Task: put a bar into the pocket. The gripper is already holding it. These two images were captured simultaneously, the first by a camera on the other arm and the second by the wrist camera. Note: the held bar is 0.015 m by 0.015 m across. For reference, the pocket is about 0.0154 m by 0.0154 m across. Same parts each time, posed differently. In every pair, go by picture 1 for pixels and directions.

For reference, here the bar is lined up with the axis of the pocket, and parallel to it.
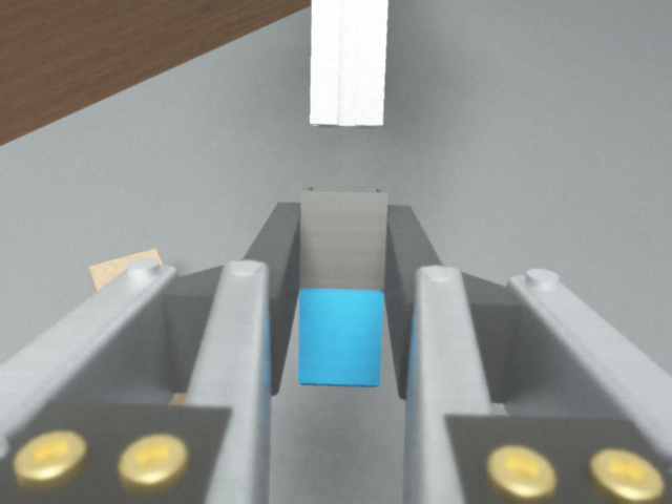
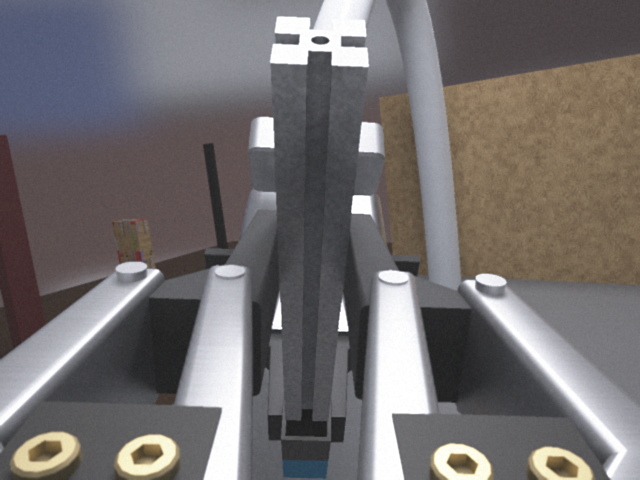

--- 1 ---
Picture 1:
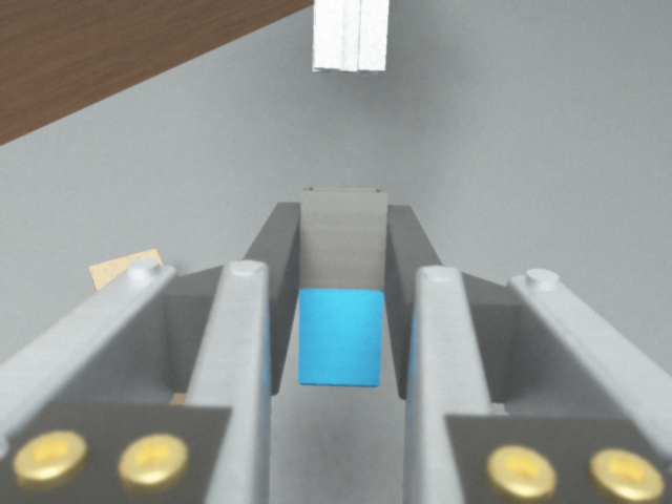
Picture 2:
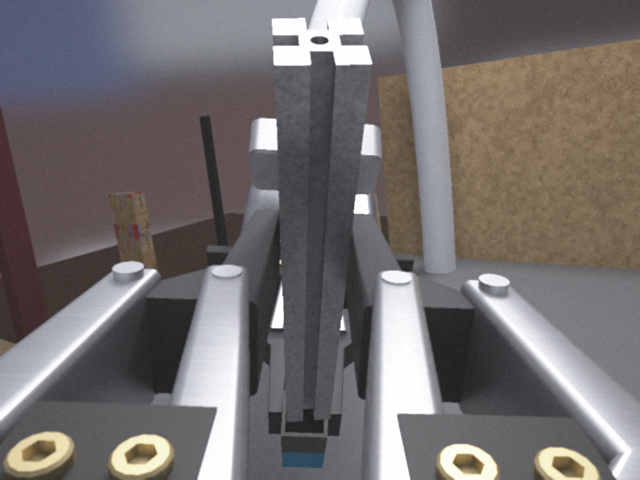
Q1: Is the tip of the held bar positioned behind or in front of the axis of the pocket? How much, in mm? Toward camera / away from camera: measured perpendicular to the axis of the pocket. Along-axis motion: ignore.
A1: Behind, 4.7 mm

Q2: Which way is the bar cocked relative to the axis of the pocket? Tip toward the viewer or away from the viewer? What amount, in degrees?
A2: Away, 3°

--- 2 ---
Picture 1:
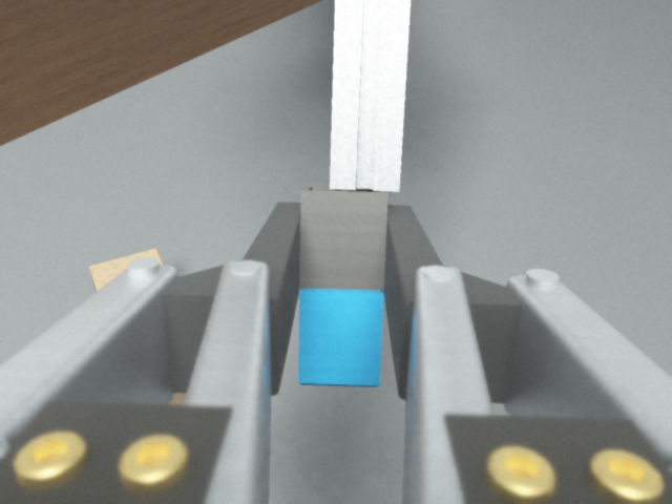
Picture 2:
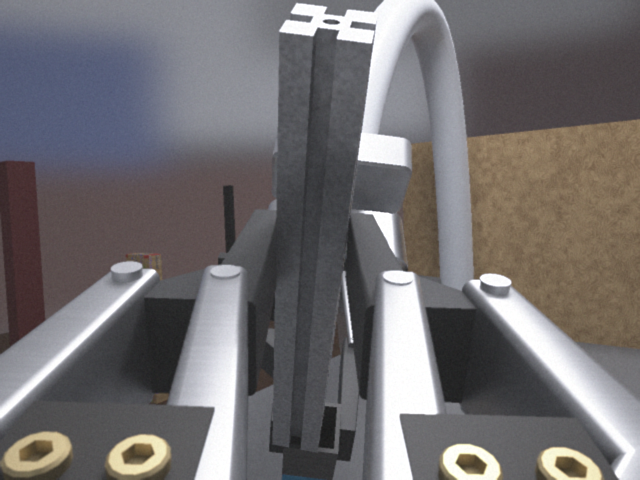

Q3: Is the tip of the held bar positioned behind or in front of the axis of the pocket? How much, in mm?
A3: Behind, 2.0 mm

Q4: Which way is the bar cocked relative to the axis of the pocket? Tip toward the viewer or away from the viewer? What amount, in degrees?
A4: Away, 2°

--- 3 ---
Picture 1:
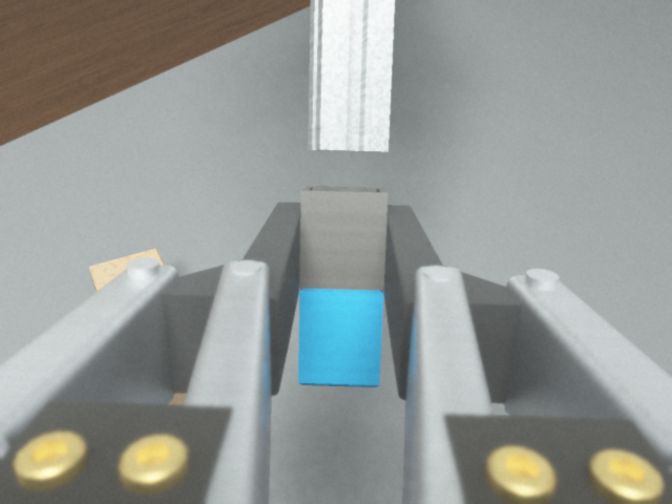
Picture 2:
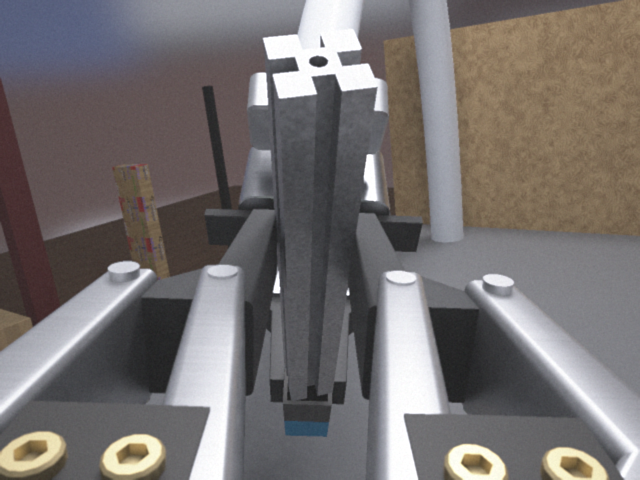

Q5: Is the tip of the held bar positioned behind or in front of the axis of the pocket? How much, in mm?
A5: Behind, 1.7 mm

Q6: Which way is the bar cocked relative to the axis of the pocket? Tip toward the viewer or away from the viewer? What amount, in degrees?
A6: 0°

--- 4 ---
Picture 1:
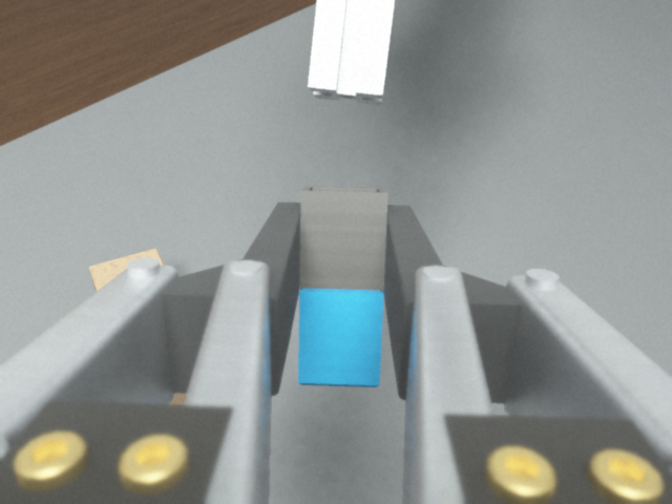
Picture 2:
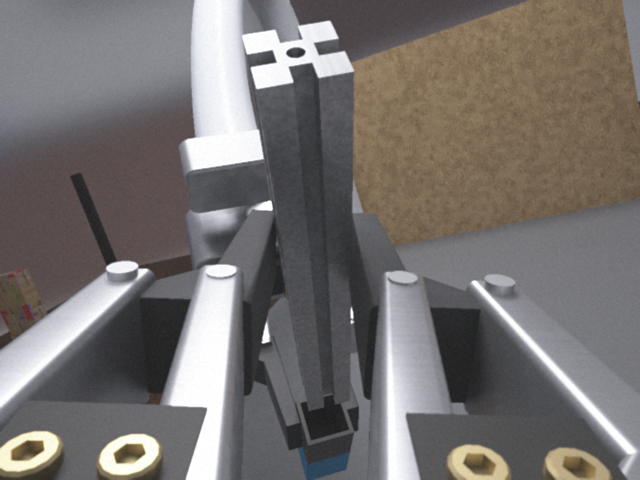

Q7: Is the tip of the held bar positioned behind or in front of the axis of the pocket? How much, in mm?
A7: In front, 2.8 mm

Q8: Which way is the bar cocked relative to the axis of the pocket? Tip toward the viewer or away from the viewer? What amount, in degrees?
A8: Toward, 2°

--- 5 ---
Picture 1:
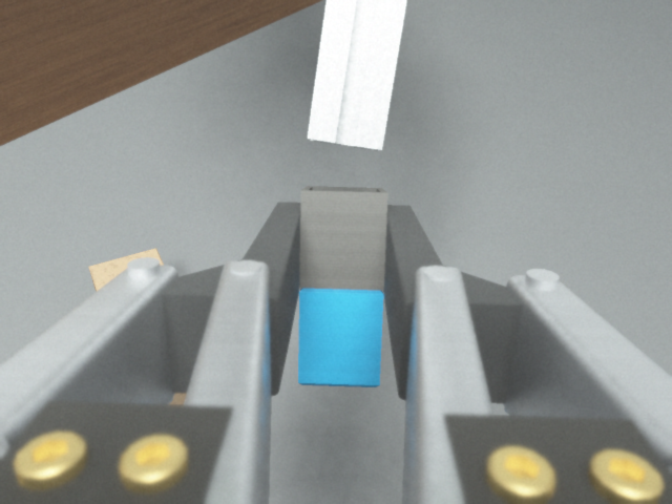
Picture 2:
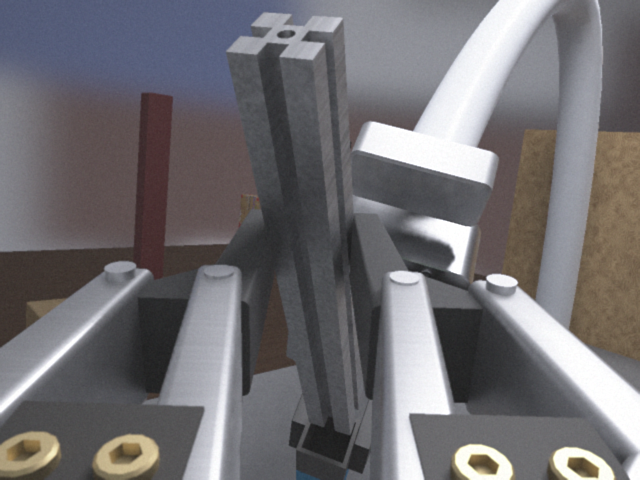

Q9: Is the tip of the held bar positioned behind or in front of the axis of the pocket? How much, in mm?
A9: In front, 5.7 mm

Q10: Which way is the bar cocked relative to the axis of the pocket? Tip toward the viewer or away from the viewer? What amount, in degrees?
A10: 0°
